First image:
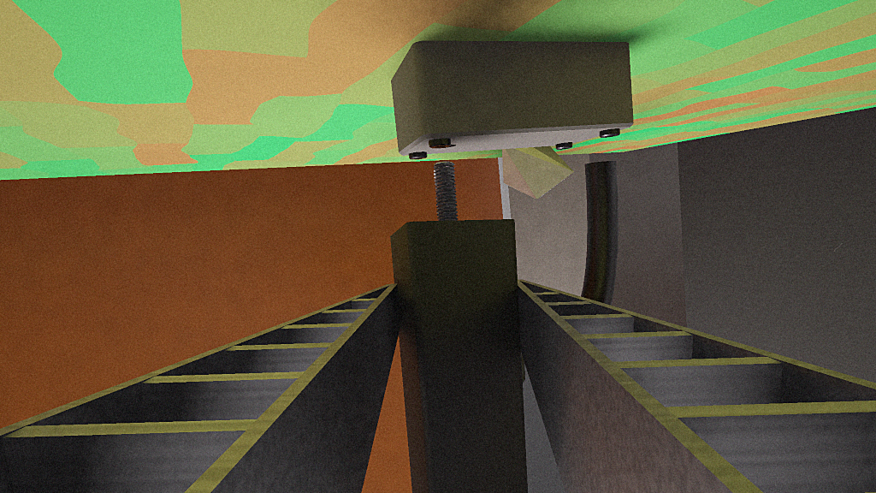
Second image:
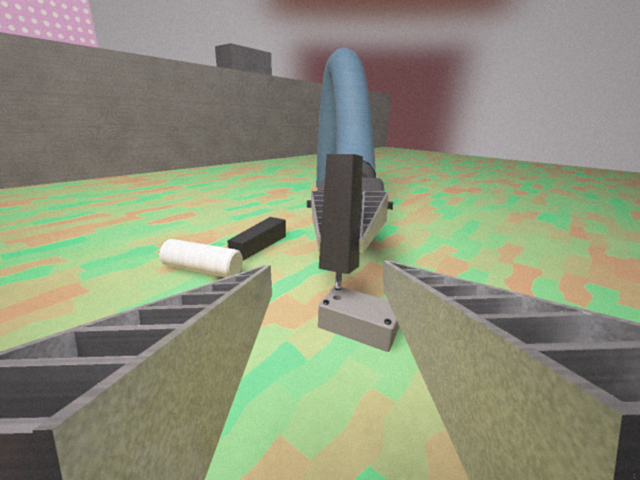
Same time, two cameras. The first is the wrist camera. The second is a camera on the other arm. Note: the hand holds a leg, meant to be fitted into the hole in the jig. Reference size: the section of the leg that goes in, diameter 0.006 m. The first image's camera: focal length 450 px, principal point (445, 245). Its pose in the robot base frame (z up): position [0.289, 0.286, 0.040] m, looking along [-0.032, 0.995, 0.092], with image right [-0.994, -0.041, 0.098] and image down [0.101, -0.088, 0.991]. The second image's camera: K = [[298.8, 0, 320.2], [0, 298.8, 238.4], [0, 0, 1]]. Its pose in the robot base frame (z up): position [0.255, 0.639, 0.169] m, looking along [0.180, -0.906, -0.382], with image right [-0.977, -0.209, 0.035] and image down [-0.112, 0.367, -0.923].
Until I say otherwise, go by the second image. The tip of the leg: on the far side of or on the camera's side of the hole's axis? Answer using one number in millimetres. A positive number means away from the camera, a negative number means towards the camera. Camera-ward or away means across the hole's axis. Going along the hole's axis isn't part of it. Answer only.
7.8
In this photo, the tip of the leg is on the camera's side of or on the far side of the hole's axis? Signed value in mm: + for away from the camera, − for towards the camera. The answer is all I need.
7.8
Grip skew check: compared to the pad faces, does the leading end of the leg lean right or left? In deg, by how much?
2° left
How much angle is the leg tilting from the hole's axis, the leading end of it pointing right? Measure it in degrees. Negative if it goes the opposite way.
1
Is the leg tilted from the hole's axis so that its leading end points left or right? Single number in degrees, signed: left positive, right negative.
-1
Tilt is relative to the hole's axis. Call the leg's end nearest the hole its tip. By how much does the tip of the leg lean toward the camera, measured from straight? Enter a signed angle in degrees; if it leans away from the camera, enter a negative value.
11°
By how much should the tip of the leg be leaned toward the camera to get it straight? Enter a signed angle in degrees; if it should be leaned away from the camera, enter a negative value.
-11°
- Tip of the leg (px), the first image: (443, 164)
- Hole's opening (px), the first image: (443, 146)
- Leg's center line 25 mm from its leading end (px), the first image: (450, 253)
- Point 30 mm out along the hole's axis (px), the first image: (453, 247)
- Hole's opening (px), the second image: (337, 297)
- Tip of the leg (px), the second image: (338, 287)
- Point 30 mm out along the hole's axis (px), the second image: (339, 266)
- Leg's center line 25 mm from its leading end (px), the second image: (339, 259)
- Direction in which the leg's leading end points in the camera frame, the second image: [-0.04, 0.98, 0.20]
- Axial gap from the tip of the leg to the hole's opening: 5.8 mm
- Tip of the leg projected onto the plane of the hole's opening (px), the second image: (337, 292)
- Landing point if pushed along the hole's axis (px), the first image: (441, 143)
